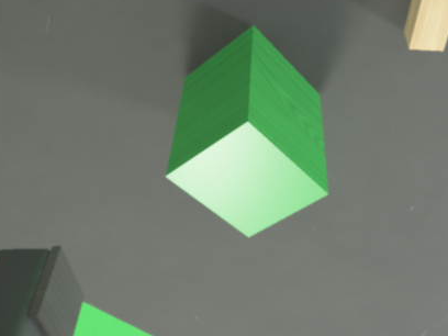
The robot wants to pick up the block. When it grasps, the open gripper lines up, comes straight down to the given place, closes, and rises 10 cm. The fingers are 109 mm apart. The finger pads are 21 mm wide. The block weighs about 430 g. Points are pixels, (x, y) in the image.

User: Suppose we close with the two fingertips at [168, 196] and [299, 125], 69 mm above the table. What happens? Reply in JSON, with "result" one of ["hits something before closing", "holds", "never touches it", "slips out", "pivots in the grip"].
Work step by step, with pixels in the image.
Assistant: Way in: clear.
The fingers overlap it by 30 mm from their tips.
Width at the pads: 64 mm
Once gripped, the pads press on it head-on.
Weight: about 430 g
Center of mass: [251, 131], 1 mm horizontally from the middle of where it's gripped
The pads can hold that.
Answer: {"result": "holds"}
